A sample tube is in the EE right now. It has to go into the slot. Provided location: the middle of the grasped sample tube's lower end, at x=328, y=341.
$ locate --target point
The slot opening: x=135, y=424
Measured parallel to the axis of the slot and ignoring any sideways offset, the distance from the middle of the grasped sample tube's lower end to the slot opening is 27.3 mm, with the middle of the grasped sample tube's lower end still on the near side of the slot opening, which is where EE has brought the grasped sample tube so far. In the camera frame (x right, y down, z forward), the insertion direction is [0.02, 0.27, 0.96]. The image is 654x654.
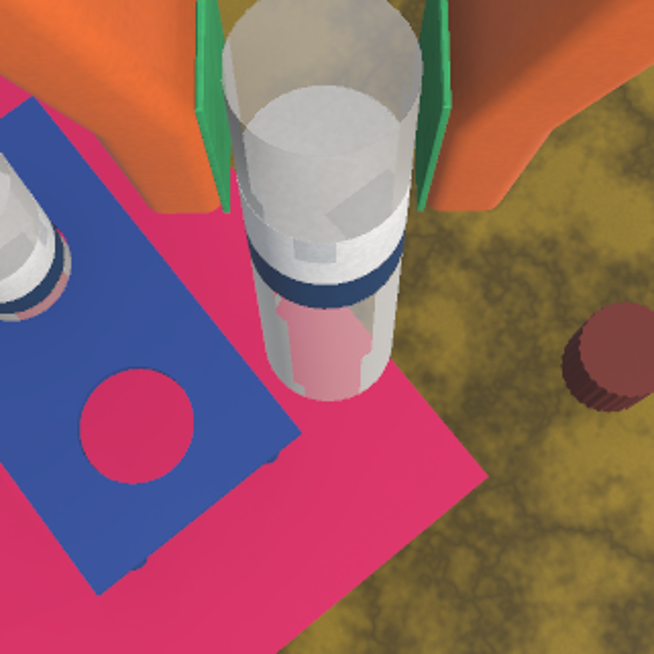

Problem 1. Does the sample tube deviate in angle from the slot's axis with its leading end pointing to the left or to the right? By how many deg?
1° right
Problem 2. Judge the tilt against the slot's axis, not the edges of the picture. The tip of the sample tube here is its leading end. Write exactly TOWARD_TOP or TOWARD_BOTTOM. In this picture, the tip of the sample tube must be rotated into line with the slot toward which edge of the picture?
TOWARD_TOP
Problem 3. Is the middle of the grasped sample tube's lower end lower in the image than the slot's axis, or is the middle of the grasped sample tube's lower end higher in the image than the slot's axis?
higher
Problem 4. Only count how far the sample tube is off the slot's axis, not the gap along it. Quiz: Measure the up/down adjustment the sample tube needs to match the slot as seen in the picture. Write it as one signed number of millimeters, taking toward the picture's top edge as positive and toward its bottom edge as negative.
-9.1 mm
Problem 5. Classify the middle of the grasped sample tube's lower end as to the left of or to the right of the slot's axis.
right
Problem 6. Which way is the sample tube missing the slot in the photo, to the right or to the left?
It's missing it to the right.
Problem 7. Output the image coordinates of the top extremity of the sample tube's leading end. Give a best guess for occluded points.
x=328, y=289
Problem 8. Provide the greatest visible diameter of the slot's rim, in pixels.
119
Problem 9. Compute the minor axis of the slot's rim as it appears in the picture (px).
114
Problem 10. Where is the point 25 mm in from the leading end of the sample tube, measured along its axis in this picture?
x=327, y=283
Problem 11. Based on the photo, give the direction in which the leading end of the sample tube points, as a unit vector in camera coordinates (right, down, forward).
[0.03, 0.40, 0.92]
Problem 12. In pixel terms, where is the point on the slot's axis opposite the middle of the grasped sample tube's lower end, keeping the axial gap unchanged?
x=110, y=400
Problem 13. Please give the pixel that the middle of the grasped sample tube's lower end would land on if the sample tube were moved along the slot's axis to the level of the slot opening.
x=328, y=372
